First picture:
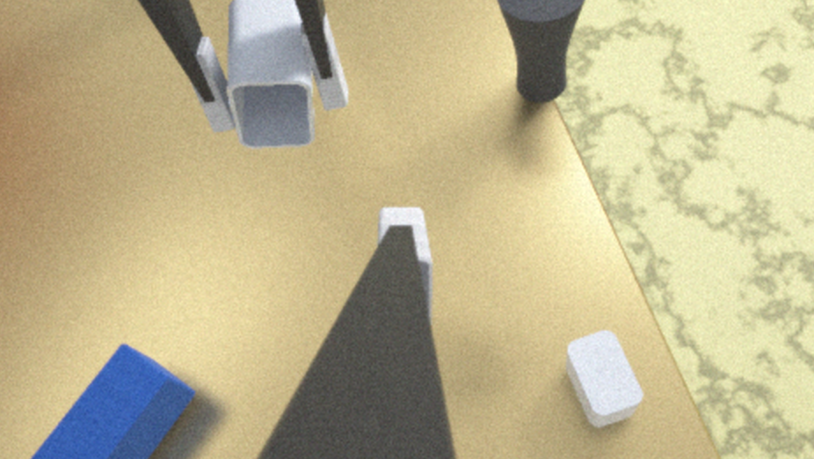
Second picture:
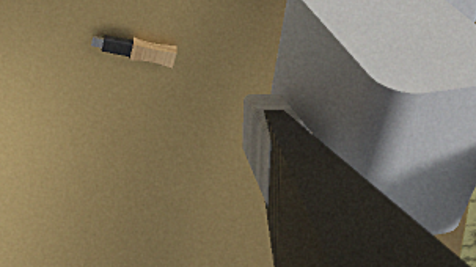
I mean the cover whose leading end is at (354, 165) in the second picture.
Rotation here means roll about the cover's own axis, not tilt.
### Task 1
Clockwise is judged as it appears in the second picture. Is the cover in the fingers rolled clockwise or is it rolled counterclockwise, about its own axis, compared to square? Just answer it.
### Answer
counterclockwise

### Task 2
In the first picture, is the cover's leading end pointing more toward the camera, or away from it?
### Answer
toward

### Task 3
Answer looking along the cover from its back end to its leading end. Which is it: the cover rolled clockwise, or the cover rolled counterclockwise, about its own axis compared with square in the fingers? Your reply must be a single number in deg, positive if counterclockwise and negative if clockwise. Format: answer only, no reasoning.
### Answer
14

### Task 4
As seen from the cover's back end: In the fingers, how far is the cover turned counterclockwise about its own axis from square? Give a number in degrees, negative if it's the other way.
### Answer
14
